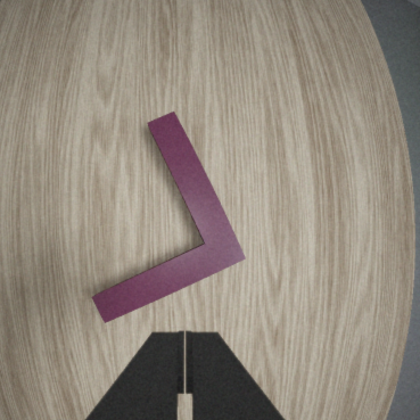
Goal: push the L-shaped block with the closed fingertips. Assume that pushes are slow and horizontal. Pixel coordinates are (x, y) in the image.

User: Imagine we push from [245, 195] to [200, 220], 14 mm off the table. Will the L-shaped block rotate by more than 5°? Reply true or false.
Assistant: false

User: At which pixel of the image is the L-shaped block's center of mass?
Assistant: [177, 230]

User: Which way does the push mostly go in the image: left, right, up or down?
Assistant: left
